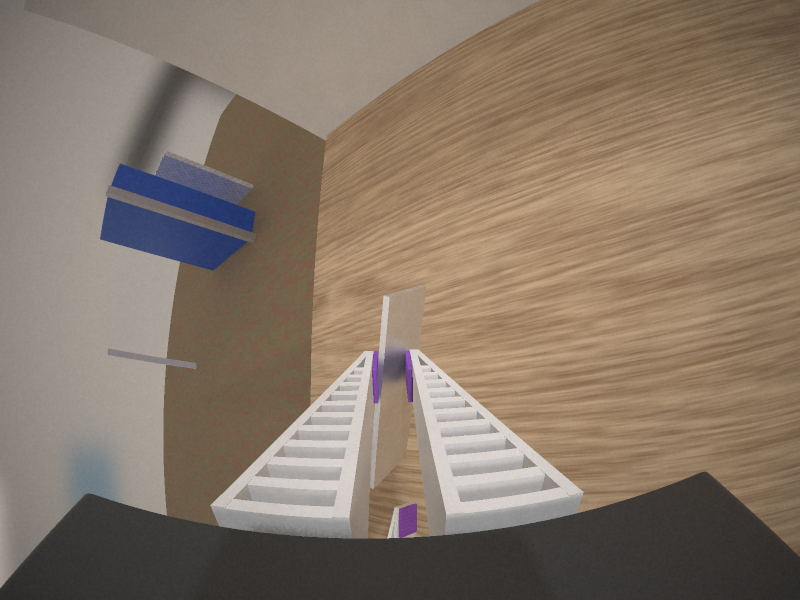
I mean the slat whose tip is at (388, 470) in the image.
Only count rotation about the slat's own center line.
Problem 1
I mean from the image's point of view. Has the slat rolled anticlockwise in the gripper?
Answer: No
